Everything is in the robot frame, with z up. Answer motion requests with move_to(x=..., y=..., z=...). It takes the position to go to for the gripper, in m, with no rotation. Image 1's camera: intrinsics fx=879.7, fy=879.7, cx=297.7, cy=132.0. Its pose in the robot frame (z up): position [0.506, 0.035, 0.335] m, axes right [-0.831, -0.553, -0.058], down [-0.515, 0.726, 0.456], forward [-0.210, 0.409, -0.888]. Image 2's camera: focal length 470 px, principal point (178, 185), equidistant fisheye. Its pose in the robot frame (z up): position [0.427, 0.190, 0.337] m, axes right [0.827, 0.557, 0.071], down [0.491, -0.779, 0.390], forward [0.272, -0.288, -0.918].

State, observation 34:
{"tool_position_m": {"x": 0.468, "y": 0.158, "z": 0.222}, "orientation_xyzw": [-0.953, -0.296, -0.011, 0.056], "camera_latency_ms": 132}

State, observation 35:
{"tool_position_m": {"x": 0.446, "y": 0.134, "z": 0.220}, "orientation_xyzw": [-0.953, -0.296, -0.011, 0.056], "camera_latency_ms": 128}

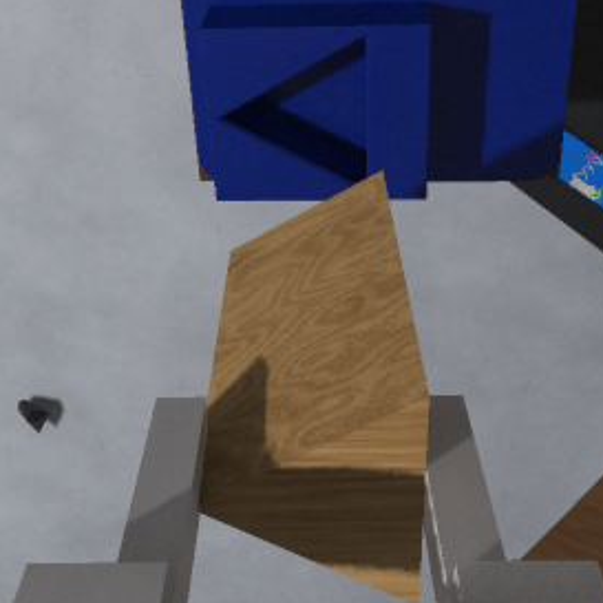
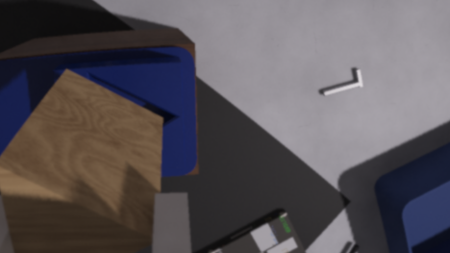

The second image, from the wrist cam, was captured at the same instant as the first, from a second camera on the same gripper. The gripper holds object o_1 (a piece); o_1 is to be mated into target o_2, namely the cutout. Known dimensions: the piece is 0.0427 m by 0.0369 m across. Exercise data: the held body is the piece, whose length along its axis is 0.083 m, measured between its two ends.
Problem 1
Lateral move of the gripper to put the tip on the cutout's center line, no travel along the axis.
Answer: move_to(x=0.457, y=0.126, z=0.220)

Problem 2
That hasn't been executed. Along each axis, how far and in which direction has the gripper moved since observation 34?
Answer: {"x": -0.022, "y": -0.024, "z": -0.002}

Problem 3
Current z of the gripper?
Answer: 0.220 m

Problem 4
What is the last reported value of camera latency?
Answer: 128 ms
